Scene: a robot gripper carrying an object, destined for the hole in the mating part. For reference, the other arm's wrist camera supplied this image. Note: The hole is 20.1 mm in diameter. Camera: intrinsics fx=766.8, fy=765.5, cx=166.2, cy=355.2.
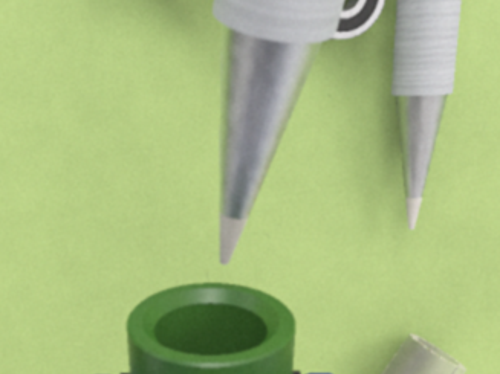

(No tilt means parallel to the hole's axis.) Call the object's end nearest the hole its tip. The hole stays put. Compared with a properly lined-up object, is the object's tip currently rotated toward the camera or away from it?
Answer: The tip is rotated 9° away from the camera.
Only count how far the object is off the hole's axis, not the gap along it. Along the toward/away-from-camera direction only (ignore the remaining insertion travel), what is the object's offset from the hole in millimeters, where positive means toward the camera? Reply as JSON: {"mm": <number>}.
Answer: {"mm": -6.1}
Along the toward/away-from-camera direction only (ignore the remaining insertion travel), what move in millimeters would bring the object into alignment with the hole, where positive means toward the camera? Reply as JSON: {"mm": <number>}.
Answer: {"mm": 6.1}
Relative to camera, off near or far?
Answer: Far
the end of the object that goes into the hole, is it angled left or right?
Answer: left
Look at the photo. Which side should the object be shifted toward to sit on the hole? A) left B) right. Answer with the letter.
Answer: A
